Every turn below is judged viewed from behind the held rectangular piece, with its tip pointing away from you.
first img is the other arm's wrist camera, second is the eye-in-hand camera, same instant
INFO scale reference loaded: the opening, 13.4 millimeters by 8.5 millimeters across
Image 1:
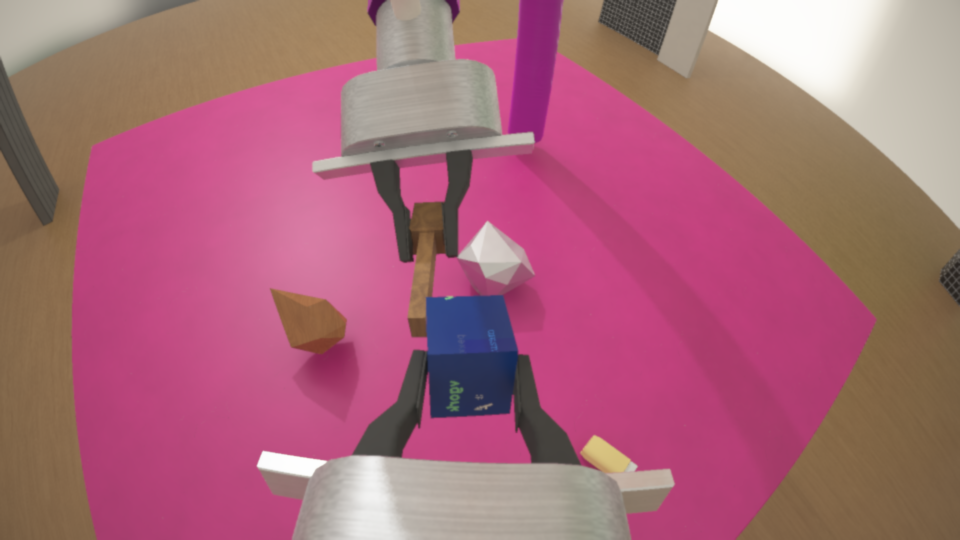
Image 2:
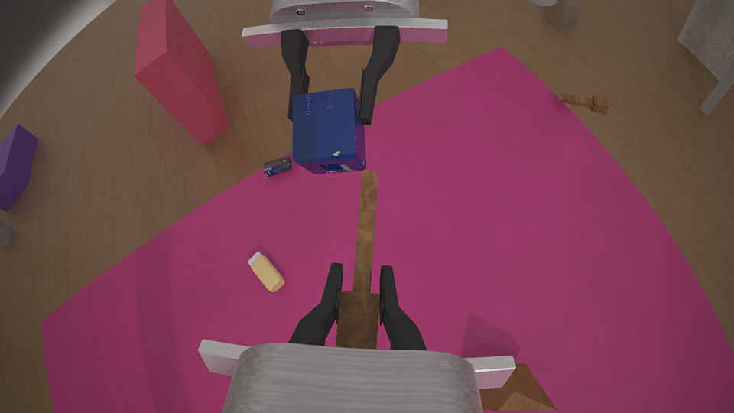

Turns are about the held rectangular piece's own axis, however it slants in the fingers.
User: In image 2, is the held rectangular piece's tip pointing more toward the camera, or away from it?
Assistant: away
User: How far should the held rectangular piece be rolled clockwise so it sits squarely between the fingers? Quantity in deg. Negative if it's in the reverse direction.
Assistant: +4
